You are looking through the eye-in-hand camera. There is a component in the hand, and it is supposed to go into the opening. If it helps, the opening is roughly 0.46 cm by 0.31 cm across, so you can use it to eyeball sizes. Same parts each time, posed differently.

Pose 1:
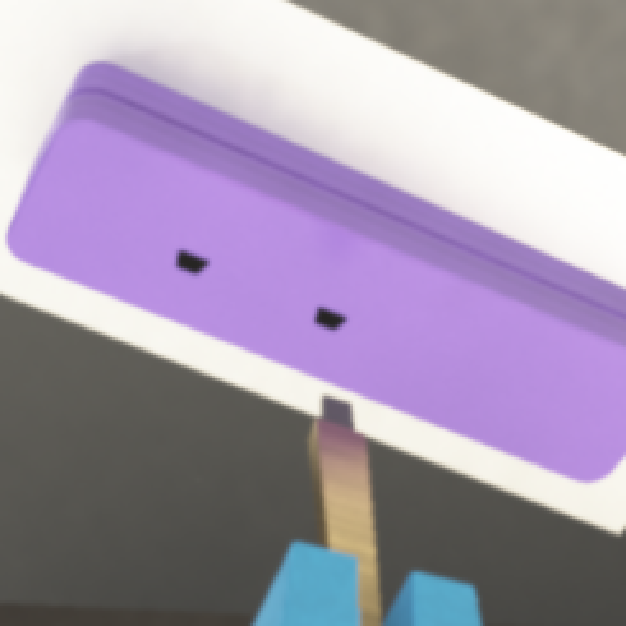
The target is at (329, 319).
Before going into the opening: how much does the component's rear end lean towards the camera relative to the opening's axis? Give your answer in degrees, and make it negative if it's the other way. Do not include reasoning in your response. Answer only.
19
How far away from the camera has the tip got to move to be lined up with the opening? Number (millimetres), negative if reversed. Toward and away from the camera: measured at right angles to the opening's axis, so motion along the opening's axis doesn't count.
-0.4

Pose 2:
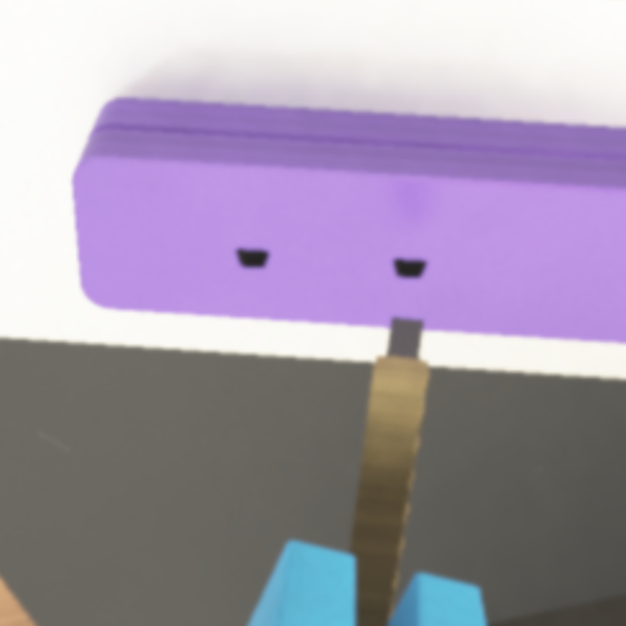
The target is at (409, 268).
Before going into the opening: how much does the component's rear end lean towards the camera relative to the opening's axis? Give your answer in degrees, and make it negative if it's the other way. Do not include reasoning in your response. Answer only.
5
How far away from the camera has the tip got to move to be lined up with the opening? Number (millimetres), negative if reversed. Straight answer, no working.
0.1

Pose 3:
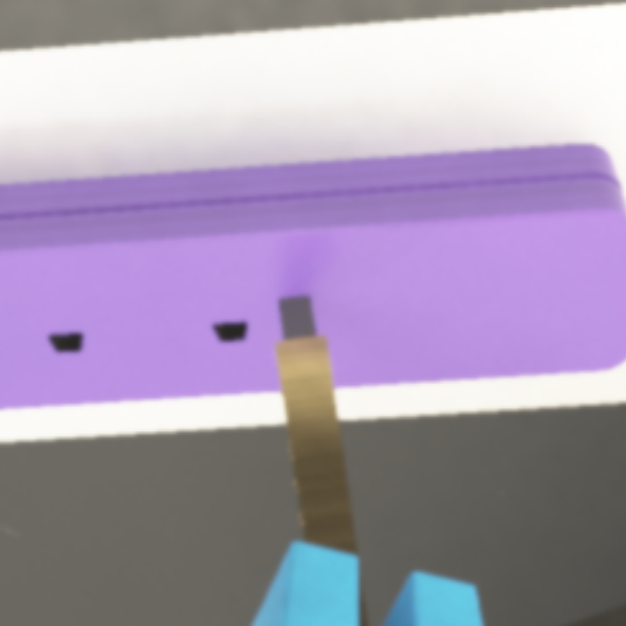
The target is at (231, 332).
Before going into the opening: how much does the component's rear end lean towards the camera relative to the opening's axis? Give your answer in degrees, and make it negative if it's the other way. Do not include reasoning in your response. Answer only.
2
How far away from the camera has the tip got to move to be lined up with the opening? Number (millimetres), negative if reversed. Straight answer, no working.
5.4

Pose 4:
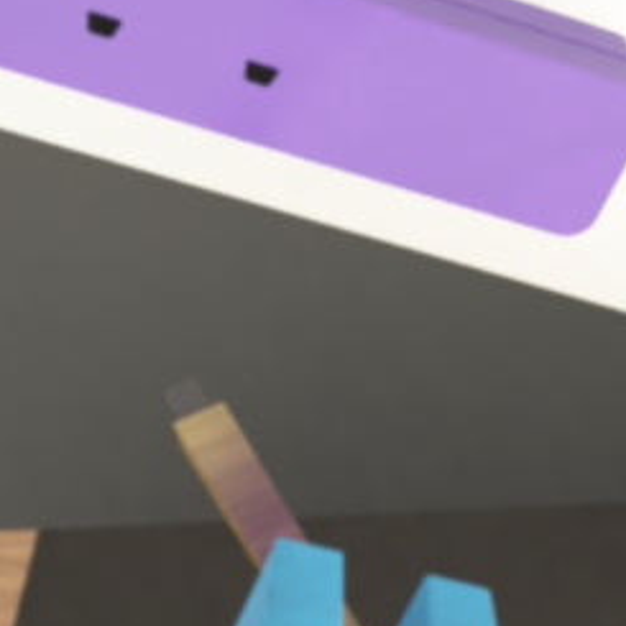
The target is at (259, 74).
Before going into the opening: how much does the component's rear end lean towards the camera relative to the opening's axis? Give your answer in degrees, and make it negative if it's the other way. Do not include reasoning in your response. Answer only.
19
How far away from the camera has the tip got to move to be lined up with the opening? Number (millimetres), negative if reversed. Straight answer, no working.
-31.5

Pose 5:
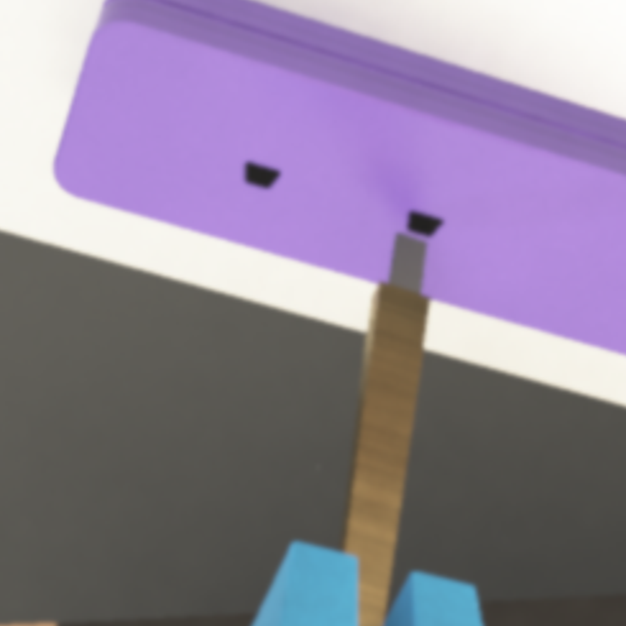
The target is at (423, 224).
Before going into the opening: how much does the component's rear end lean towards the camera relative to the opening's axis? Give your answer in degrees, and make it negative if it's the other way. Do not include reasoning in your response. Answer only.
-10
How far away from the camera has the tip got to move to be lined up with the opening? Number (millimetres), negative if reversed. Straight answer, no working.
-0.2

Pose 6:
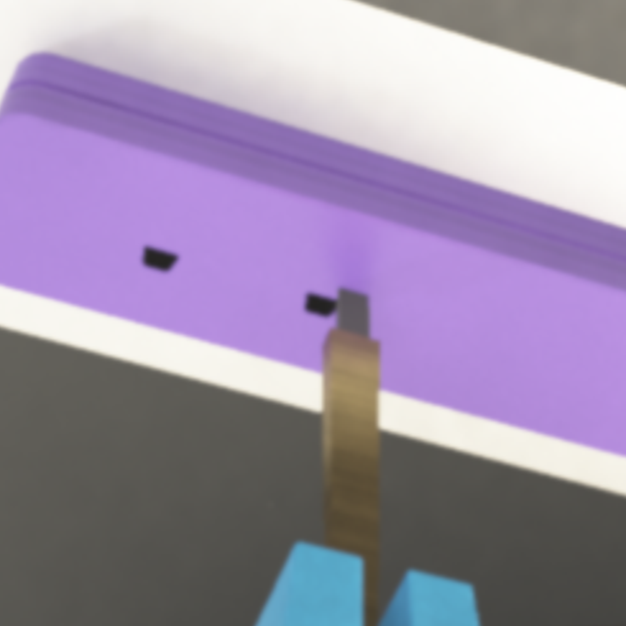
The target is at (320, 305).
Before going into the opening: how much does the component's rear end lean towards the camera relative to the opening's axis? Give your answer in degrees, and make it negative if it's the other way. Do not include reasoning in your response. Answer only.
0
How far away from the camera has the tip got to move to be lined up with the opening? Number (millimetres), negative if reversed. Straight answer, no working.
1.3

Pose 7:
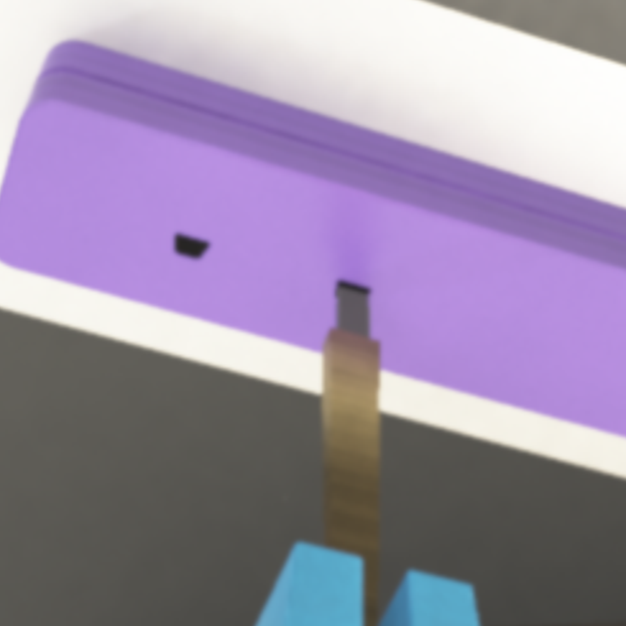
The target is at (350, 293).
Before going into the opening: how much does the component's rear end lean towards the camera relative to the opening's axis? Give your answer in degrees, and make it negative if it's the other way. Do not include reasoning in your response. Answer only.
0
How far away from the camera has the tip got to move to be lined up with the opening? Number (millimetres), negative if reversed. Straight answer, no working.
0.0
